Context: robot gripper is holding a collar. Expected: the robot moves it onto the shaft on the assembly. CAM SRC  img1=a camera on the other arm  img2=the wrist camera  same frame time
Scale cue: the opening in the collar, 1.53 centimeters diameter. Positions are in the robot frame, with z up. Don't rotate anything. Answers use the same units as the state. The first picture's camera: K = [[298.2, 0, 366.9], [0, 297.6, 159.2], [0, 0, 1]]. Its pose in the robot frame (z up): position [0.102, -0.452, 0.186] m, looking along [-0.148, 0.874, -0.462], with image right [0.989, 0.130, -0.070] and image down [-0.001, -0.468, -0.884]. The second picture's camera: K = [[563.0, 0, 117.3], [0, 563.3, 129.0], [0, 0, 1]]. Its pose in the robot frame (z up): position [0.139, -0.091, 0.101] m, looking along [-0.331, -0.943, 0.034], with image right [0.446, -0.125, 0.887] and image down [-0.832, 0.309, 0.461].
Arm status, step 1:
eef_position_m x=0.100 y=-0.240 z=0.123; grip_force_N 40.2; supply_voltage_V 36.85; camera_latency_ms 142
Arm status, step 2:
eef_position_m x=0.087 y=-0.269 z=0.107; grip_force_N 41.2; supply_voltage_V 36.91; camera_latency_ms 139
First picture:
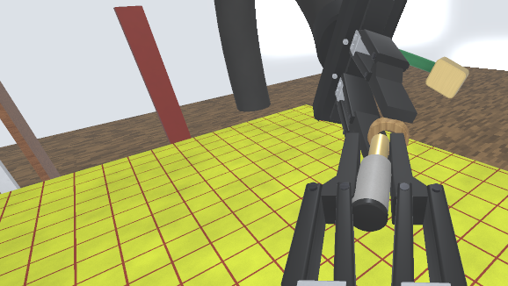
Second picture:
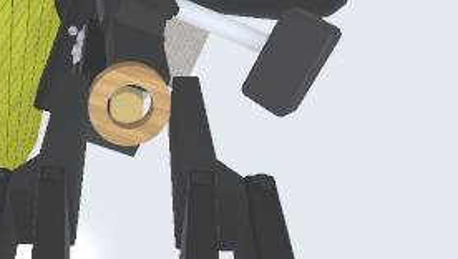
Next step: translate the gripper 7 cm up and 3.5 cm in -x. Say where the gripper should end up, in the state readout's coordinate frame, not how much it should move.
x=0.052 y=-0.269 z=0.177

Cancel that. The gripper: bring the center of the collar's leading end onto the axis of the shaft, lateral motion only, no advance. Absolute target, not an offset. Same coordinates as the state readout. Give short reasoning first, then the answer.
Now at x=0.087 y=-0.269 z=0.107
Move by x=-0.004 y=0.000 z=0.002
x: 0.087 - 0.004 = 0.083
y: -0.269 + 0.000 = -0.269
z: 0.107 + 0.002 = 0.109
Answer: x=0.083 y=-0.269 z=0.109
